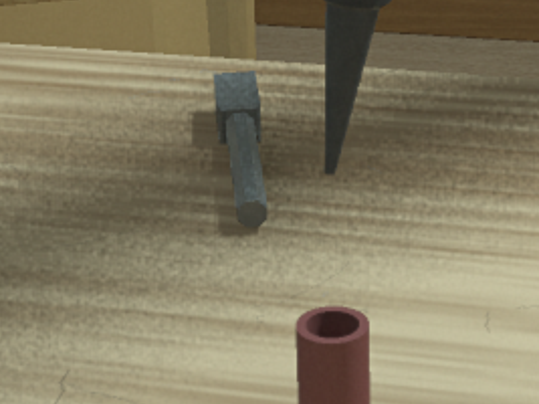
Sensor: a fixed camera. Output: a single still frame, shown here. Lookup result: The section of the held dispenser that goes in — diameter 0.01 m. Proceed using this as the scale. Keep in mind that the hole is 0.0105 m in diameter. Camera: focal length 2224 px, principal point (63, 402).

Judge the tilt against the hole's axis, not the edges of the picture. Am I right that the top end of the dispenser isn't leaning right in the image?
No
